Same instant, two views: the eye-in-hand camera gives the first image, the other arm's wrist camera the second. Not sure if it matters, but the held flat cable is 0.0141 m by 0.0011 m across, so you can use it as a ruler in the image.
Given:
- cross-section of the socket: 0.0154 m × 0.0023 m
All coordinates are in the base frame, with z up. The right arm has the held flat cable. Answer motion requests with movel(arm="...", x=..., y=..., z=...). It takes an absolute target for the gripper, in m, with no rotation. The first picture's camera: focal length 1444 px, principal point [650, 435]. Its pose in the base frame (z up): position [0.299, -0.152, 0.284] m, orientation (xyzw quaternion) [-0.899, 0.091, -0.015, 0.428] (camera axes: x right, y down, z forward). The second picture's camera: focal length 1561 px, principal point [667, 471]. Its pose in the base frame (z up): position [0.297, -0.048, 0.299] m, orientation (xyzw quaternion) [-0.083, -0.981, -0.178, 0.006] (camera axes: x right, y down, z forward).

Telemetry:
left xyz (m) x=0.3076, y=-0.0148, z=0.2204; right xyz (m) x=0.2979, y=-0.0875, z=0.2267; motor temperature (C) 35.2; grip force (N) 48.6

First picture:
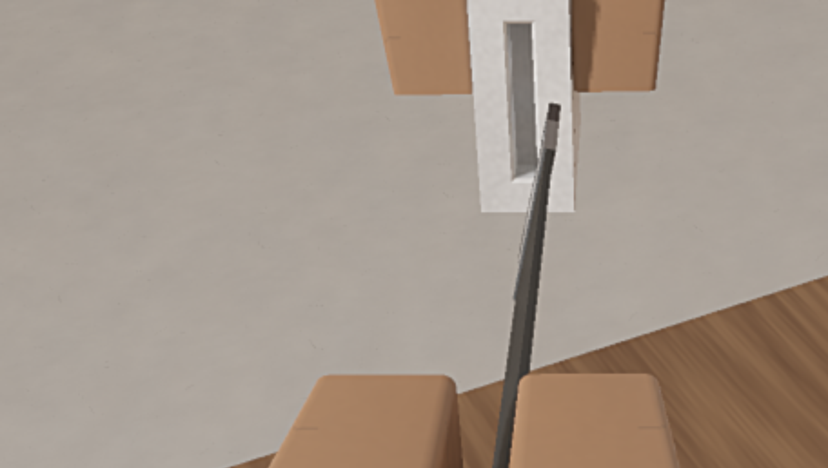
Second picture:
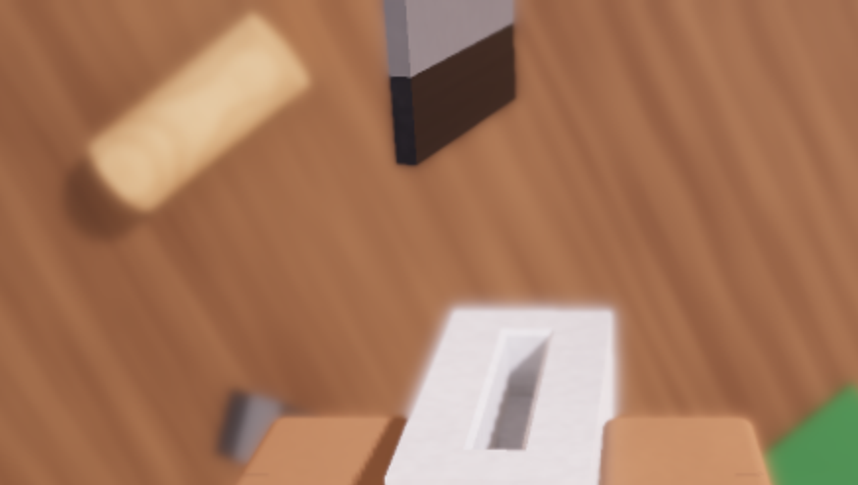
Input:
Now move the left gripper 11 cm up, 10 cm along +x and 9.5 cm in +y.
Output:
movel(arm="left", x=0.4076, y=0.0802, z=0.3304)

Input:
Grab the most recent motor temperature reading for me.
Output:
35.2 C
